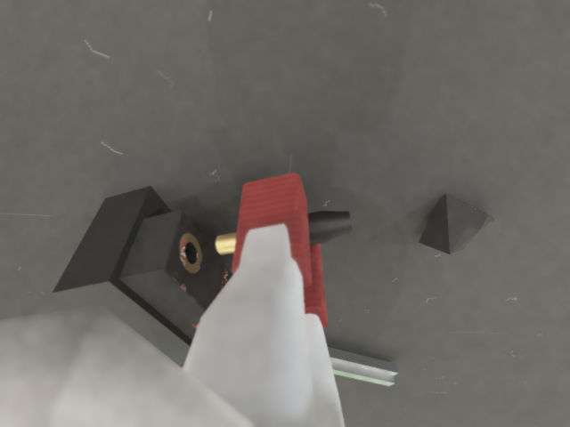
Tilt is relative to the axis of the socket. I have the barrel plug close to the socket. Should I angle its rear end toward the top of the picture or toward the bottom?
Top
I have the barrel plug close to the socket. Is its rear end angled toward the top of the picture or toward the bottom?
Bottom
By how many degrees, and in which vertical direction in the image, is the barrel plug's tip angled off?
2° up
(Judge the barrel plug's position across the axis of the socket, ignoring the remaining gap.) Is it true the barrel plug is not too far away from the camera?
No
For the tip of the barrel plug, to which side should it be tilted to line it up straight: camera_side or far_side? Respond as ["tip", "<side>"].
["tip", "far_side"]
